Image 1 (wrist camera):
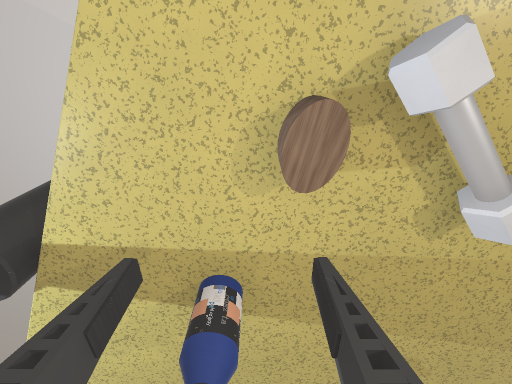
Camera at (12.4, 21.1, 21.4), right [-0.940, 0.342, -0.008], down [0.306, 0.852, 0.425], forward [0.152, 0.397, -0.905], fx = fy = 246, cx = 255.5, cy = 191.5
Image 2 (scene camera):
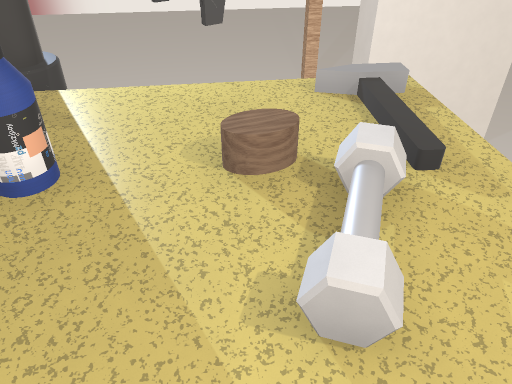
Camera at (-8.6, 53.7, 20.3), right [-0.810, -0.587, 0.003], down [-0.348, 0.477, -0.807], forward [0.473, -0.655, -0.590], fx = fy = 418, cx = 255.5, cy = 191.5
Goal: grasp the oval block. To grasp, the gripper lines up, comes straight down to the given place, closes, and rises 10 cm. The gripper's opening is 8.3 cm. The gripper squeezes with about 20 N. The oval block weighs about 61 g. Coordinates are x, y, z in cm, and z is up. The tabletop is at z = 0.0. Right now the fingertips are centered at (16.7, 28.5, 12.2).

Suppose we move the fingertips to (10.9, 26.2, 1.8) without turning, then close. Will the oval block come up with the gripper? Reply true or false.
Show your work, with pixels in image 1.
Open fingertips: (245, 136) and (349, 135)
Their height above the table: 1.8 cm
Way in: clear.
The fingers overlap it by 2.2 cm from their tips.
Width at the pads: 4.6 cm
Once gripped, the pads press on it head-on.
Weight: about 61 g
Center of mass: (309, 143), 0.5 cm horizontally from the middle of where it's gripped
The pads can hold that.
Answer: true
